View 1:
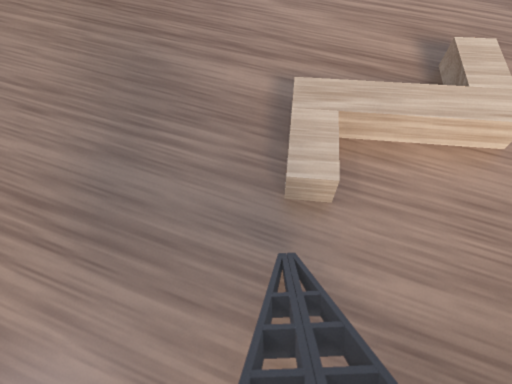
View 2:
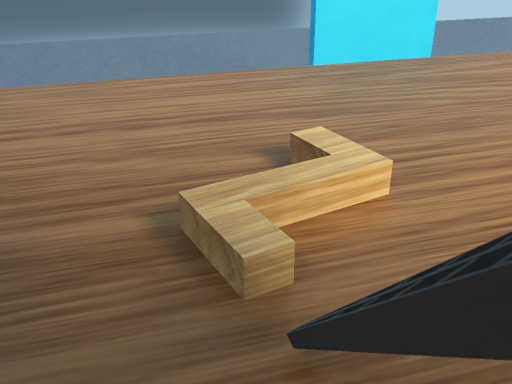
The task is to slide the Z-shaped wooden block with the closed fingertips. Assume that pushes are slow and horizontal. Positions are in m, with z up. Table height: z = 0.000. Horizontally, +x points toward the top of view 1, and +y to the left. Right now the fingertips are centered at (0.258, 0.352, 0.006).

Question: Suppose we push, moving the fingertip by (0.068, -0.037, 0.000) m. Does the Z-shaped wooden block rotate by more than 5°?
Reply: Yes
